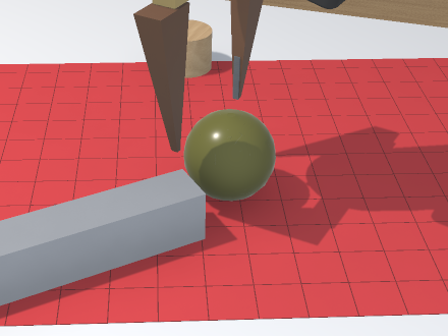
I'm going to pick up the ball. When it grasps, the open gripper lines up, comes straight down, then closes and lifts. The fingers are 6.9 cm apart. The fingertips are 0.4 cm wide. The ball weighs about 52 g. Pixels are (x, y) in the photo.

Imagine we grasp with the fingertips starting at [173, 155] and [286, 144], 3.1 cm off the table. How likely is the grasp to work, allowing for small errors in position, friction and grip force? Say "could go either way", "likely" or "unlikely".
likely
